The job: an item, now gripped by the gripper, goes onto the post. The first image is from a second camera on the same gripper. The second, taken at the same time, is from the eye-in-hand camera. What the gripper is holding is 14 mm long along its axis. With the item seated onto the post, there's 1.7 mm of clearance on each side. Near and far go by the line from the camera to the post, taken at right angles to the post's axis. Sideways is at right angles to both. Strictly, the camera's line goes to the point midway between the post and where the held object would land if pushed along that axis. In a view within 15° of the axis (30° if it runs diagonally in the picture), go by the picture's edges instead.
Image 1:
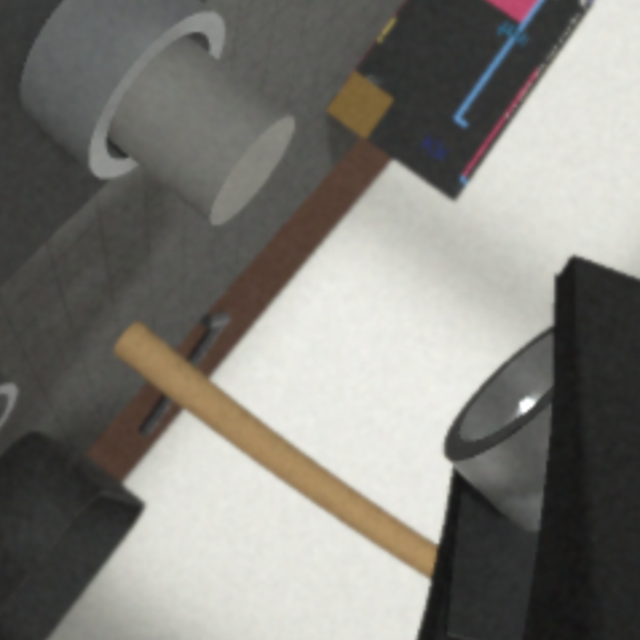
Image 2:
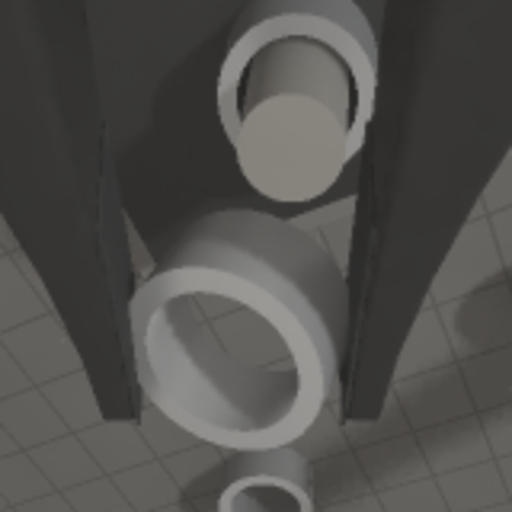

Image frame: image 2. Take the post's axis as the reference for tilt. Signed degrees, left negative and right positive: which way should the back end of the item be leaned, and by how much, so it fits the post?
+16°
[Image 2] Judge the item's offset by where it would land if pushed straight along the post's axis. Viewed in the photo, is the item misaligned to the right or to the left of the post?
Left
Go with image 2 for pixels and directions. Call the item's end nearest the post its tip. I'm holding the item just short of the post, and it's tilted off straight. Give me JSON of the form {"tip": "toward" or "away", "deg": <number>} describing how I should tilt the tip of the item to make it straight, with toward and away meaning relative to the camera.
{"tip": "away", "deg": 2}
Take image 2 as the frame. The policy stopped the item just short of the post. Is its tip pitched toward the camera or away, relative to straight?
Its tip is pitched toward the camera.
